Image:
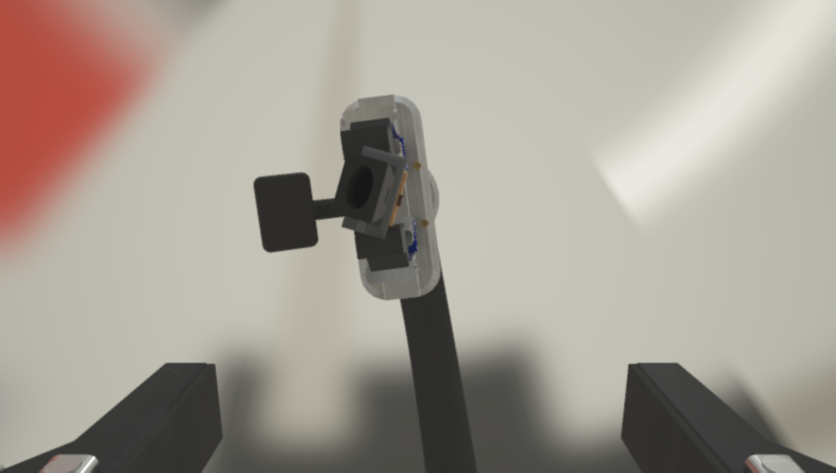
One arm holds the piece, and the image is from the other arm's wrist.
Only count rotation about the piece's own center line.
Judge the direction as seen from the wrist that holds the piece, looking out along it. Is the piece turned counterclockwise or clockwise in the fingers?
counterclockwise
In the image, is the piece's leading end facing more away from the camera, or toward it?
toward
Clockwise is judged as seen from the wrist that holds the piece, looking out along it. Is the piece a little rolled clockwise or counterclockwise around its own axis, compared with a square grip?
counterclockwise
